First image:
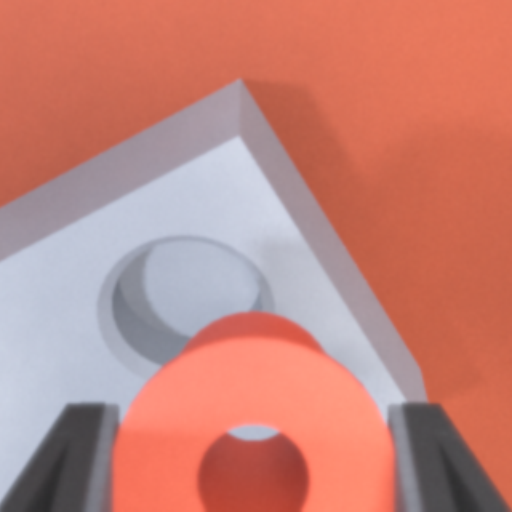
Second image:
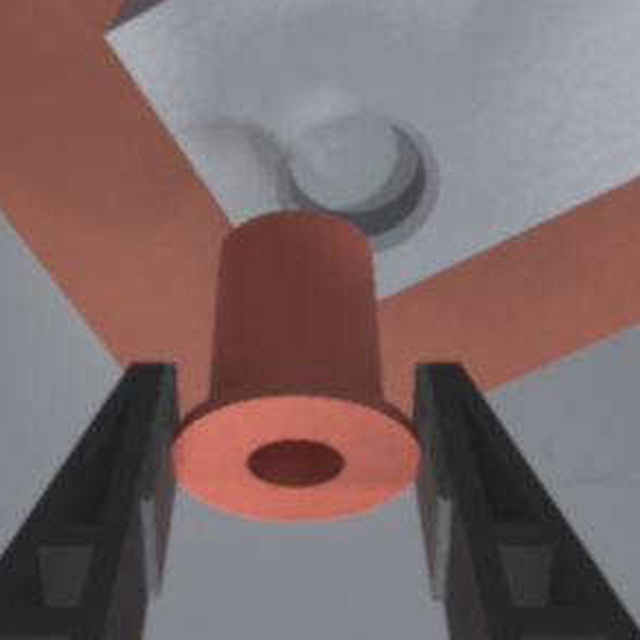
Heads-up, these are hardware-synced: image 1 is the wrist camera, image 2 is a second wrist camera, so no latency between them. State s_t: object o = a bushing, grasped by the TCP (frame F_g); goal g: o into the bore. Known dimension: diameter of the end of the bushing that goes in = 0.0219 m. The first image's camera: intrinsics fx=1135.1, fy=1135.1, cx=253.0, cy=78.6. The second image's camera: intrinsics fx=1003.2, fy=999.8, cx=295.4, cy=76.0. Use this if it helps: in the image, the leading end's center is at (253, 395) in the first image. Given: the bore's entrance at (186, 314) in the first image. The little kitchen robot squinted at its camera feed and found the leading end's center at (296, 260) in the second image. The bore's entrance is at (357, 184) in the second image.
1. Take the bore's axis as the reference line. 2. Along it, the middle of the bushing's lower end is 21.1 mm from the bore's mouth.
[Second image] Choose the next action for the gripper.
Swing the bushing's tail end 20° toward the camera, pivoting on its leading end. Move the bushing 10 mm right and 1 mm toward the camera. Then slide it straight in.

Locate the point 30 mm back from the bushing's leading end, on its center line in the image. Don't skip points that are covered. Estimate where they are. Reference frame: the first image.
(253, 480)

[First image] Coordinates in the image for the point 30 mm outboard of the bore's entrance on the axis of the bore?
(172, 448)

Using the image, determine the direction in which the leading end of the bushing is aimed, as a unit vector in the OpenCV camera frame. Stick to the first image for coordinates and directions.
[0.00, -0.01, 1.00]

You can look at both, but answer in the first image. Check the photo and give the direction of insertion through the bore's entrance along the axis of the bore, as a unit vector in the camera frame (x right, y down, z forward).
[0.00, -0.36, 0.93]

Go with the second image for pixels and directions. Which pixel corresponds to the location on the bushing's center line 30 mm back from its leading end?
(295, 461)

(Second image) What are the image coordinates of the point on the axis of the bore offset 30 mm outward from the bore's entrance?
(370, 287)

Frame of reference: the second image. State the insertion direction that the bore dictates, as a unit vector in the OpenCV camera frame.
[0.00, -0.36, 0.93]

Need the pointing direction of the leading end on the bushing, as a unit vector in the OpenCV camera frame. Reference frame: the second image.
[0.00, -0.66, 0.75]

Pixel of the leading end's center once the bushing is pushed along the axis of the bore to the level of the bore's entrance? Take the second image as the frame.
(296, 191)

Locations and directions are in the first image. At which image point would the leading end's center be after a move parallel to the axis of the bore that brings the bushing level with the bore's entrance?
(253, 306)
